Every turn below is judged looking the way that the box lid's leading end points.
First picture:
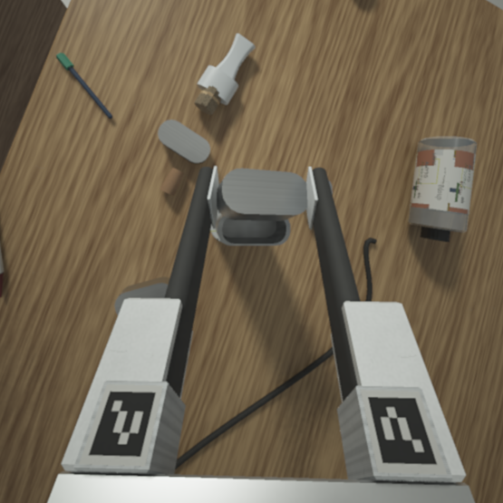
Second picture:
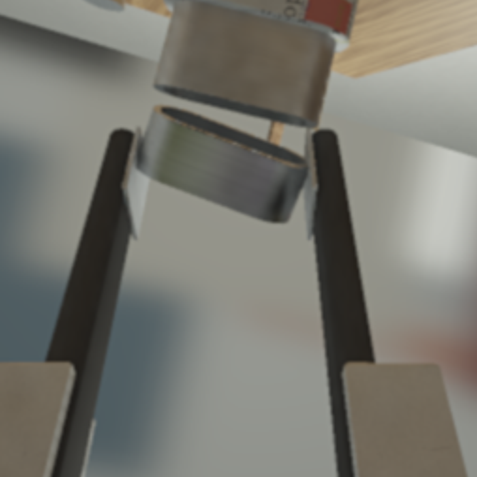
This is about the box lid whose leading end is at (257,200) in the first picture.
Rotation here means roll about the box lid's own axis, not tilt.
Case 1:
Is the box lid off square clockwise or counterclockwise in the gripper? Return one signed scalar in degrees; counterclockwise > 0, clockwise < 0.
+3
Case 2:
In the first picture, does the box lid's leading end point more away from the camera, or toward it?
away
